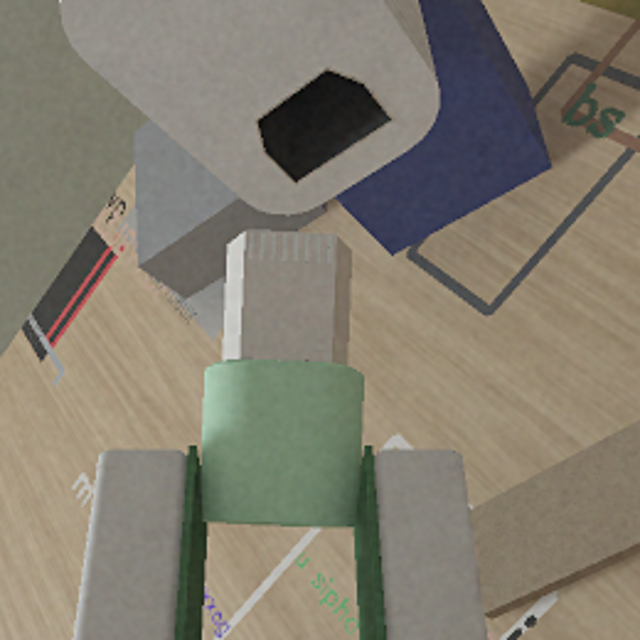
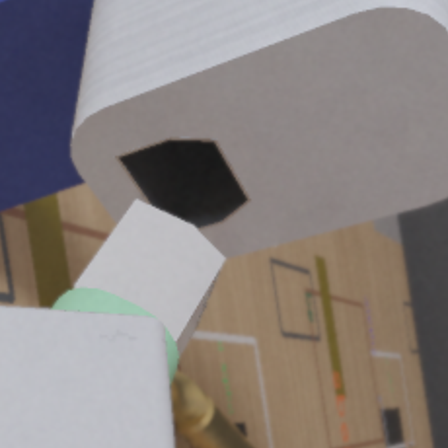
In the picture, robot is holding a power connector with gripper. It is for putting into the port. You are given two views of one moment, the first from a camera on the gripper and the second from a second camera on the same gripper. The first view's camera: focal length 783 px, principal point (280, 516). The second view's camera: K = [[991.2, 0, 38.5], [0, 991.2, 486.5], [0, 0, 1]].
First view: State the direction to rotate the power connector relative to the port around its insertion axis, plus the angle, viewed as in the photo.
counterclockwise, 38°

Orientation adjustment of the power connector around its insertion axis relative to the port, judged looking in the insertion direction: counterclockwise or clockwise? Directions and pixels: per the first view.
counterclockwise

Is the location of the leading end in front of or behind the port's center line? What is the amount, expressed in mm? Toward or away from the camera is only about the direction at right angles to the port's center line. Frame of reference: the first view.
Behind, 2 mm

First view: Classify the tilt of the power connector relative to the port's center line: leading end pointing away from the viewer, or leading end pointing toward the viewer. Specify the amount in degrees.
Toward, 19 degrees

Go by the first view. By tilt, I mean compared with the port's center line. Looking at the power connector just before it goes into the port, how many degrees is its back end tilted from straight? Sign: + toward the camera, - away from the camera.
-19°

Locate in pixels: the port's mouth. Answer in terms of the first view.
(317, 125)

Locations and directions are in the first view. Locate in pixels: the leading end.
(289, 249)

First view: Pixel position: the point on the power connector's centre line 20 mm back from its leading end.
(284, 391)

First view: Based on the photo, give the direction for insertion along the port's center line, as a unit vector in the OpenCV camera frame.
[-0.09, -0.92, 0.38]

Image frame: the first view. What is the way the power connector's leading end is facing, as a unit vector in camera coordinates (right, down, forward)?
[0.04, -1.00, 0.04]

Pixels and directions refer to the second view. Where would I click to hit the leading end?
(167, 270)

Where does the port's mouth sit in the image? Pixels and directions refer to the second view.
(188, 185)

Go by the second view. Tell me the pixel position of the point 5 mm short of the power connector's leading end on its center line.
(151, 294)

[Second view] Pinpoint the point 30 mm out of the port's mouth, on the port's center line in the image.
(171, 362)

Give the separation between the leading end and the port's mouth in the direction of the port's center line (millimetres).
20 mm

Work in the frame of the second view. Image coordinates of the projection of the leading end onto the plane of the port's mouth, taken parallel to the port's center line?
(179, 151)

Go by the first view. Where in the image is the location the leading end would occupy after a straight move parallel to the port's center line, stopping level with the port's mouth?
(277, 142)
